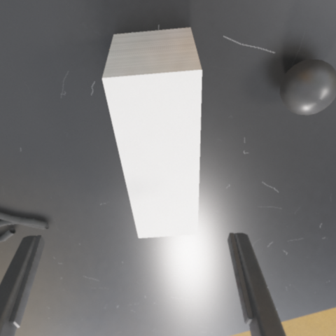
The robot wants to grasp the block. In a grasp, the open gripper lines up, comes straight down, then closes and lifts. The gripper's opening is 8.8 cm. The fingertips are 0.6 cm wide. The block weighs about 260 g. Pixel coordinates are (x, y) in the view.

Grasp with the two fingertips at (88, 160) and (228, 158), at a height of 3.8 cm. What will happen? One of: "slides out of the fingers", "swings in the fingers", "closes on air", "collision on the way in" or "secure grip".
secure grip
